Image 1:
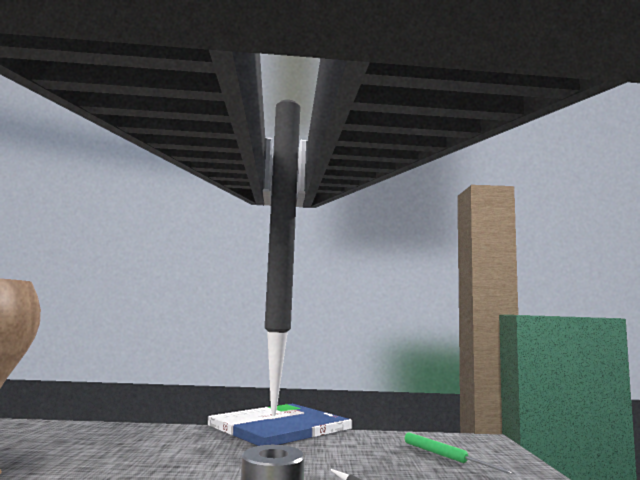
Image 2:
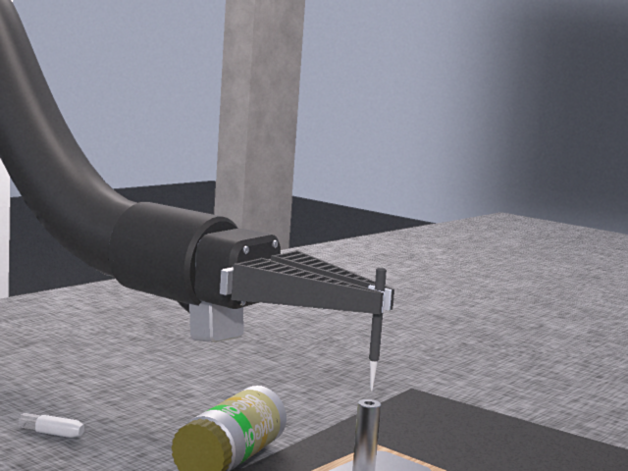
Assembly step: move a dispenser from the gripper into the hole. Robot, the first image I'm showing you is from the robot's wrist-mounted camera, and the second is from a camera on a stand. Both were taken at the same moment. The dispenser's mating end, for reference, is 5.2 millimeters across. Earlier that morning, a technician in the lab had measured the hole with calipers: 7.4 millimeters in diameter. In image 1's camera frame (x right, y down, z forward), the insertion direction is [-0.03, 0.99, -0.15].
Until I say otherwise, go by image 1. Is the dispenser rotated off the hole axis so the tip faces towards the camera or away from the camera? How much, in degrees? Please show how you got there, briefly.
If it were straight, the dispenser would be seen about 77° from end-on
It's seen about 77° from end-on
Its tail end leans 77 - 77 = 0°
So: 0 degrees
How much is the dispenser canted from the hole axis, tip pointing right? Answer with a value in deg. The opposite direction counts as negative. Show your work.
Tip at (273,416)
50 mm back along its center line: (282,221)
If it were straight, that would be at (282,221)
The difference has a component of 0.3 px right
At about 3.73 px/mm, that's 0.3 / 3.73 = 0.1 mm
Its tail end leans asin(0.1 / 50) = 0° that way
So: 0
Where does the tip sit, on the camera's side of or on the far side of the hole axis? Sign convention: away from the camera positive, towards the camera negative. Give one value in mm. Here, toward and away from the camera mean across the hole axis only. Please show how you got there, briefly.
Image 1: tip at (273,416), hole at (273,453)
Image 2: tip at (371,390), hole at (369,403)
Let g be the gap along the axis, d the offset away from image 1's camera, and s the offset to the right in image 1
s ≈ -0.4 mm
In image 1 it looks 8.5 mm out along the axis: 0.96 g + 0.28 d = 8.5
In image 2 it looks 0.7 mm across the axis (right is positive): 0.87 d - 0.49 s = 0.7
Solving: g = 8.7 mm, d = 0.6 mm
So: +0.6
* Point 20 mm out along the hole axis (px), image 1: (277,370)
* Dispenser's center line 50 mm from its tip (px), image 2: (377,318)
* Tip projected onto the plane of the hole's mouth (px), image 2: (370,403)
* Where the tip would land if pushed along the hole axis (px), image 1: (271,452)
